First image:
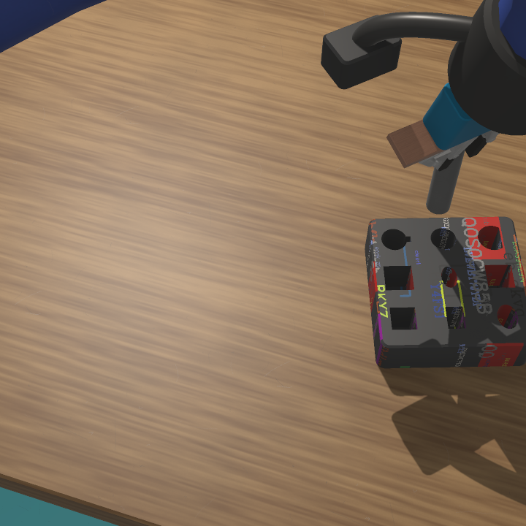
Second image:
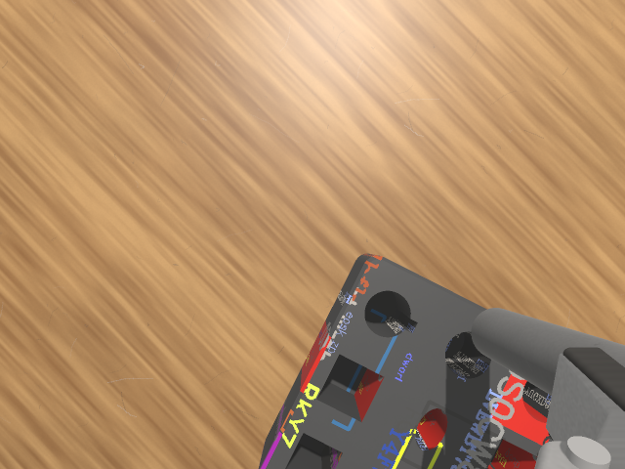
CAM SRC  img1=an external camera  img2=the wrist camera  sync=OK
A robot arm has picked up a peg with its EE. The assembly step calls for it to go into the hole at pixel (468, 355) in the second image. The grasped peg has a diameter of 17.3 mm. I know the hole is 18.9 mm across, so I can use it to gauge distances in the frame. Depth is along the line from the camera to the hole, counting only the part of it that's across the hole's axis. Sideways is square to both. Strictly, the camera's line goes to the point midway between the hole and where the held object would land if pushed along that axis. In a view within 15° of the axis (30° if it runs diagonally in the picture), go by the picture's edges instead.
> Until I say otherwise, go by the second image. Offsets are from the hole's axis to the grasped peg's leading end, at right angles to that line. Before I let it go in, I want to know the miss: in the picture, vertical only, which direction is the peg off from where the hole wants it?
Up

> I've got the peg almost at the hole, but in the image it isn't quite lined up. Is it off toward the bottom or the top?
top
